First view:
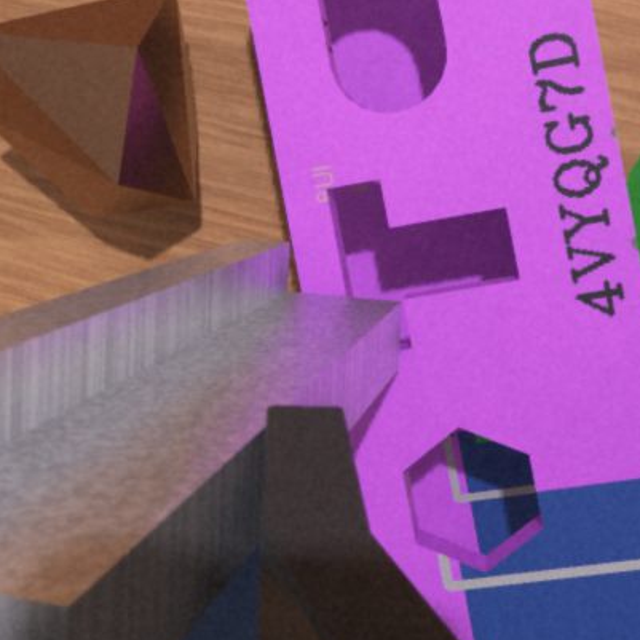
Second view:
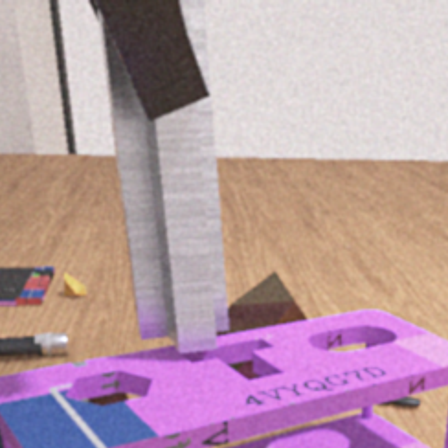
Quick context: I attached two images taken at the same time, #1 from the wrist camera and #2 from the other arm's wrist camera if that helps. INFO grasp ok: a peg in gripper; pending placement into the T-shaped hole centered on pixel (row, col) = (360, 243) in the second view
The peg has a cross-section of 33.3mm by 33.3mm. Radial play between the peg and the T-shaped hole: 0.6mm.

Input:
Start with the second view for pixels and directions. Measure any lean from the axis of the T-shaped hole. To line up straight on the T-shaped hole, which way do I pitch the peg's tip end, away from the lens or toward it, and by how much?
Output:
Away from the lens, 5.0°
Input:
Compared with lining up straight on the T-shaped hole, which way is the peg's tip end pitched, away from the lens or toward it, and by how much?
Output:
Toward the lens, 5.0°
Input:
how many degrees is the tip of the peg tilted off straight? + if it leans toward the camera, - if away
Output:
+5.0°
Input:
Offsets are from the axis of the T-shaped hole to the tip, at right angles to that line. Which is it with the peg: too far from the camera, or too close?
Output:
Too far from the camera, 17.0 mm.
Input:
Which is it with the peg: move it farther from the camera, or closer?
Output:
Move it closer to the camera, 17.0 mm.
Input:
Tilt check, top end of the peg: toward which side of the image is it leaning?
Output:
Left
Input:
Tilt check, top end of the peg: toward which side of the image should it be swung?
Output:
Right
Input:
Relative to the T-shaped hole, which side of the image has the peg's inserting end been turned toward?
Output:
Right
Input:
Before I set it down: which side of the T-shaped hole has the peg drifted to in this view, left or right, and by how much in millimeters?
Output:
Left, 19.0 millimeters
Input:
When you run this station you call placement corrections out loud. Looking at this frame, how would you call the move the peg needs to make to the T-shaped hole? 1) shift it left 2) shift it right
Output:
2
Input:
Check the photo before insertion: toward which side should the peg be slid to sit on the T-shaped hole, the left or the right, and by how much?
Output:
The right, 19.0 mm
